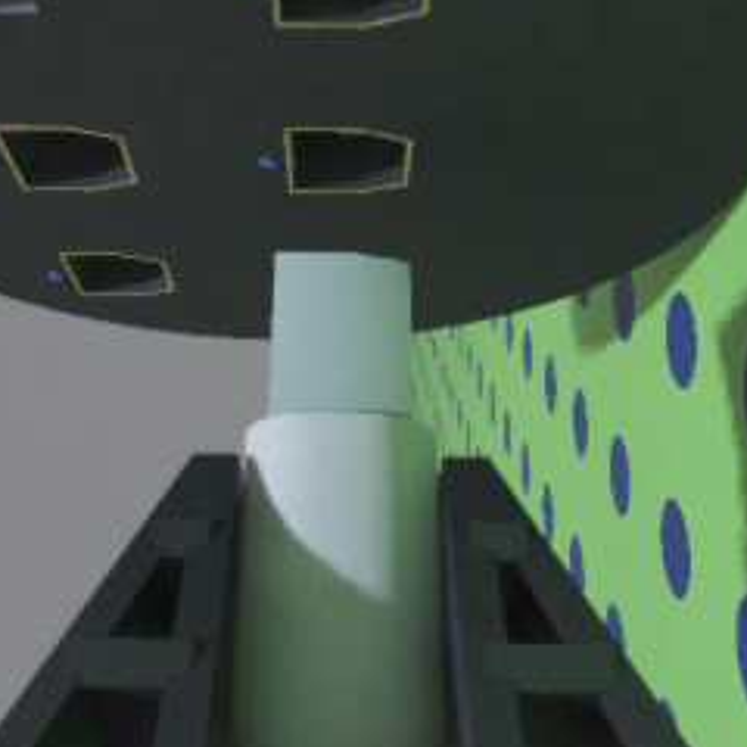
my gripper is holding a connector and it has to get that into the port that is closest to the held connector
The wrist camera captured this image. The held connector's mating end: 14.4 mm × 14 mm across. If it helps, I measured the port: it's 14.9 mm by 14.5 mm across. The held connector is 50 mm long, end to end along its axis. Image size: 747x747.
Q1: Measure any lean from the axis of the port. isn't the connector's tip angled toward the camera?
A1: no

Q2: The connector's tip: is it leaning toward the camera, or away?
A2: away

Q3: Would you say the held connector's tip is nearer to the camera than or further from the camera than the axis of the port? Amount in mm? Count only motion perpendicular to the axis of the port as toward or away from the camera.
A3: 8.1 mm nearer

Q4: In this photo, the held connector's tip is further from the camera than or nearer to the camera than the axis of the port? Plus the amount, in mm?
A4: 8.1 mm nearer

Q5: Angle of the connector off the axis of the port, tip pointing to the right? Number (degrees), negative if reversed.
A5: 0

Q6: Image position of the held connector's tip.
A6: x=343, y=281

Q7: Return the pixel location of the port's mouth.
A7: x=348, y=162

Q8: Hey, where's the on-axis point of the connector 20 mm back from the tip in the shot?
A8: x=341, y=463

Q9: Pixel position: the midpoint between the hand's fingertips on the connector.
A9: x=340, y=502

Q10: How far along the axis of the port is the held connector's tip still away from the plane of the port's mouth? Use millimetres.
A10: 19.8 mm

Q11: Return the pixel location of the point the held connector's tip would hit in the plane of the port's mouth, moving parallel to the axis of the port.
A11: x=344, y=128

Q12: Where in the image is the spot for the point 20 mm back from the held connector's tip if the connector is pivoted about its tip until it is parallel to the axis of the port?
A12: x=341, y=465

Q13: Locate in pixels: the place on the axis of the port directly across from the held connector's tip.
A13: x=347, y=309

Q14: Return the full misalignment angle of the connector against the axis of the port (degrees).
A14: 2
